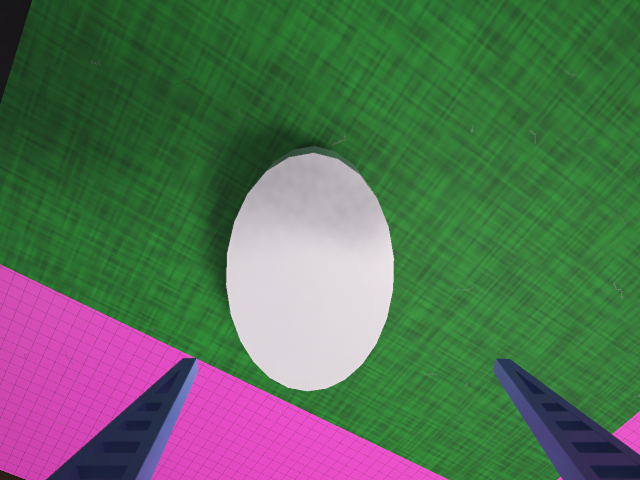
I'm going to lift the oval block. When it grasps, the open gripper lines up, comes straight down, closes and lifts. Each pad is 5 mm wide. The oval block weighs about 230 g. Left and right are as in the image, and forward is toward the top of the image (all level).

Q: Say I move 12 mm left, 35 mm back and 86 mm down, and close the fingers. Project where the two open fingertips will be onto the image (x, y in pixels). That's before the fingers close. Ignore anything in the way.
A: (229, 315) and (396, 315)

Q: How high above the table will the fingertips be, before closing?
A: 7 mm

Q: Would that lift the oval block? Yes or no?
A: Yes

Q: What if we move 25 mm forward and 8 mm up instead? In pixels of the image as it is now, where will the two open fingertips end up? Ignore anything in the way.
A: (179, 312) and (521, 313)

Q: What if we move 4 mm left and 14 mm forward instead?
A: (178, 328) and (487, 329)

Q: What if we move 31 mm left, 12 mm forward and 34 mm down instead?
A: (143, 284) and (384, 285)

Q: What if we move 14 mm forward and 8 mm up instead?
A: (183, 344) and (515, 345)

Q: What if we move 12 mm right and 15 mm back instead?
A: (237, 400) and (521, 400)

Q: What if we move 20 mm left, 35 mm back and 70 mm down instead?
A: (208, 331) and (388, 331)
